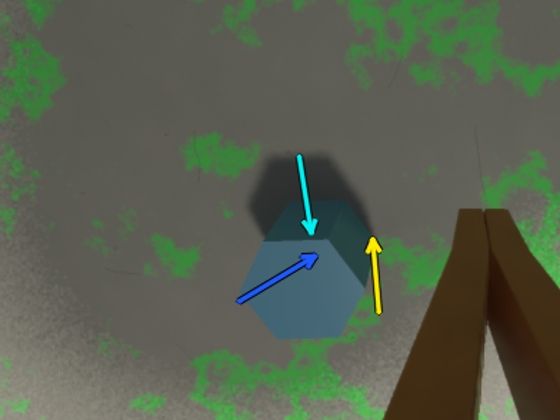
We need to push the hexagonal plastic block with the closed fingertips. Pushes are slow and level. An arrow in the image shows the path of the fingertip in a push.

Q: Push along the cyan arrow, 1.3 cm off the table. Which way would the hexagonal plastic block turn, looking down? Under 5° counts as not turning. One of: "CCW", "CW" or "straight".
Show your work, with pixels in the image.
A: The push goes from [299, 156] to [311, 232].
In the image, it goes mostly down.
The center of mass is at [313, 265]. Projected to the push's height, it's at [316, 258].
The push's line passes through the center of mass.
Pushing down, through the center of mass, slides it with almost no turn.
Answer: straight
